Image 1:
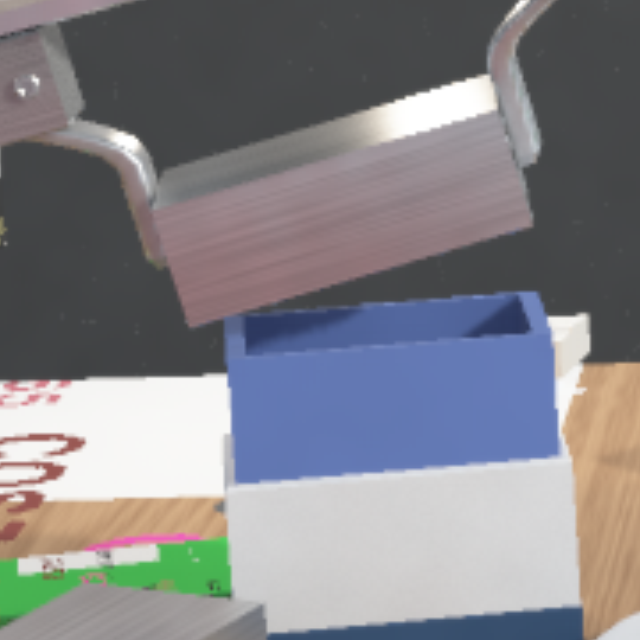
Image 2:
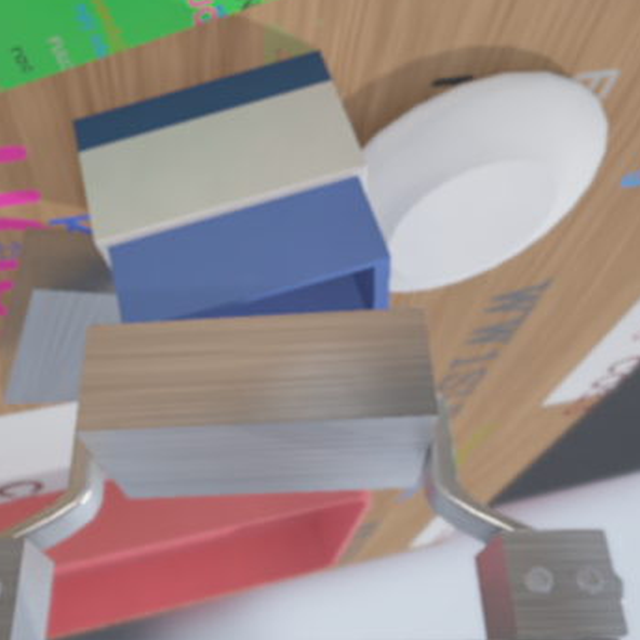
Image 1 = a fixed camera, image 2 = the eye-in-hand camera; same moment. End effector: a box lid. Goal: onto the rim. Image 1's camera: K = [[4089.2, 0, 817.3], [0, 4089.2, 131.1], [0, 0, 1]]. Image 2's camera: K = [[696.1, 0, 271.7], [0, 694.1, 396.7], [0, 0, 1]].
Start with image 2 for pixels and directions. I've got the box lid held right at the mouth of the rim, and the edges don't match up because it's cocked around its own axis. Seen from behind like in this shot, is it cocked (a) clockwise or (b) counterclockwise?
a

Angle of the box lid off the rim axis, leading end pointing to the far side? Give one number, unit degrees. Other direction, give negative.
2

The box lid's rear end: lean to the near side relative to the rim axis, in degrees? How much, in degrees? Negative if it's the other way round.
2

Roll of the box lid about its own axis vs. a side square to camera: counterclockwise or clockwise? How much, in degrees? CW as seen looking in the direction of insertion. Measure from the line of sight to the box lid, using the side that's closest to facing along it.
5° counterclockwise

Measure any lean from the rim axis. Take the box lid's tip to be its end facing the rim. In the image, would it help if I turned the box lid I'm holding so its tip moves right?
No

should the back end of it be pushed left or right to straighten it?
right

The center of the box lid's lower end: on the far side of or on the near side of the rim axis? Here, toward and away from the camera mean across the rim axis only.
near side

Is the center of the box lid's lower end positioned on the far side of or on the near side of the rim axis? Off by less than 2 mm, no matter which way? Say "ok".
near side

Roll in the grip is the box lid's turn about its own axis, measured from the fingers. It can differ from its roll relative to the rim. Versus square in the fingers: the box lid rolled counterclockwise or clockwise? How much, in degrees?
5° counterclockwise
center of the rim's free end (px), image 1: (385, 324)
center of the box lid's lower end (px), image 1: (362, 255)
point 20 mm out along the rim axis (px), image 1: (377, 207)
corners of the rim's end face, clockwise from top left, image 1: (223, 315), (536, 290), (553, 333), (226, 360)
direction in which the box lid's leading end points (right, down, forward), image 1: [0.27, 0.94, 0.20]
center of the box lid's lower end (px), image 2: (261, 363)
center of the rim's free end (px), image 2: (267, 331)
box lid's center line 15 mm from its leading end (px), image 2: (262, 434)
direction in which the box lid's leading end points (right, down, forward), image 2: [-0.02, -0.89, 0.45]
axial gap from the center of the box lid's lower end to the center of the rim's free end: 10.4 mm
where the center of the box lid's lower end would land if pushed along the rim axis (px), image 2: (249, 319)
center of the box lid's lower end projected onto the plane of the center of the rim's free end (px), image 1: (366, 316)

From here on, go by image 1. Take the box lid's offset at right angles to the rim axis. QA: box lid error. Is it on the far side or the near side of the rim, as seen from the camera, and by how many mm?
Far side, 6.5 mm

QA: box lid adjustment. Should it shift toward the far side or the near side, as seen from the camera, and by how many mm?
Near side, 6.5 mm
